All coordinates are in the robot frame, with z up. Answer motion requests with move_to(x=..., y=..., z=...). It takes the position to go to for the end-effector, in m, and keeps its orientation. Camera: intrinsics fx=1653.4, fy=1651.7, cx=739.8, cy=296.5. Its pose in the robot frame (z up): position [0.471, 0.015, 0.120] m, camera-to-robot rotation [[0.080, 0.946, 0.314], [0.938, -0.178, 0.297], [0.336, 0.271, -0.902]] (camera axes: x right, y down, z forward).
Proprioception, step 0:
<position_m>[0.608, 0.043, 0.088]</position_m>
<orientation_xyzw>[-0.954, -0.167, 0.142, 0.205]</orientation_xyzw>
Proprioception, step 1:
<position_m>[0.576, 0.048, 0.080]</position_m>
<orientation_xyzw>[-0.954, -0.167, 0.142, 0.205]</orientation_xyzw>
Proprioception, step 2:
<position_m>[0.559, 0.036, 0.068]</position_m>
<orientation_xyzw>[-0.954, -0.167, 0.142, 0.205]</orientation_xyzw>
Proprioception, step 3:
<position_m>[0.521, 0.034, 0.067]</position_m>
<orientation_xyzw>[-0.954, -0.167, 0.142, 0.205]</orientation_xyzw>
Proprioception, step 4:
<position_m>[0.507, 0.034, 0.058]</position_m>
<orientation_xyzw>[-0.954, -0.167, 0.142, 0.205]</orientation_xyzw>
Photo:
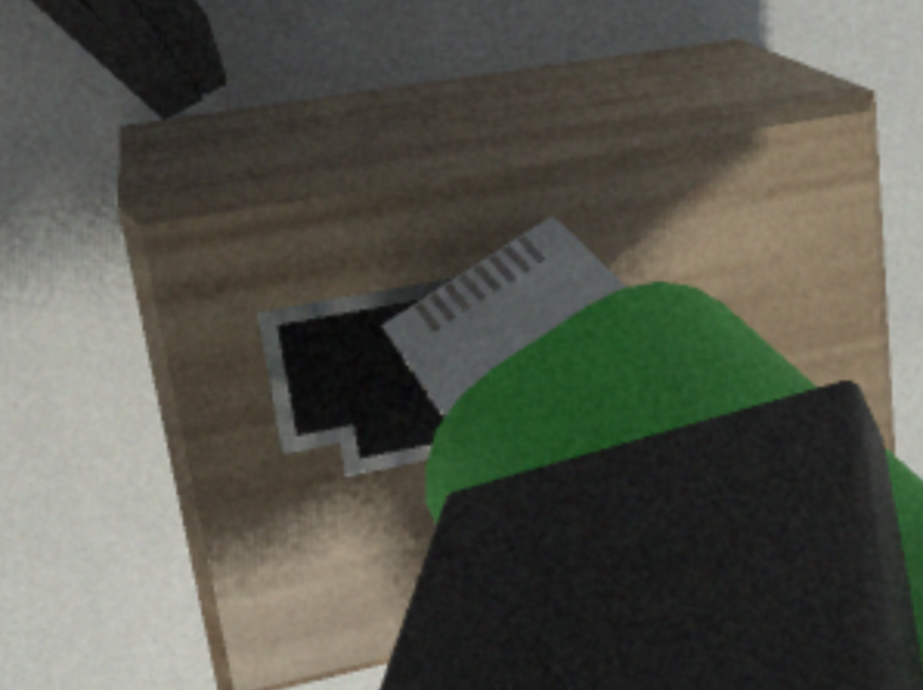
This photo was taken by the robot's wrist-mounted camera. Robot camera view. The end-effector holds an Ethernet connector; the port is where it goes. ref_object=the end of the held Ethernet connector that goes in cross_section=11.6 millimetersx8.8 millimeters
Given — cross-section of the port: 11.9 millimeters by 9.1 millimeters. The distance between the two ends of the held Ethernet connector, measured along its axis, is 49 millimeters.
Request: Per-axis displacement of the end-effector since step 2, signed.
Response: [-0.052, -0.002, -0.010]
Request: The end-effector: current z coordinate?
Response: 0.058
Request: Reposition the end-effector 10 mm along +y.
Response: move_to(x=0.507, y=0.044, z=0.058)
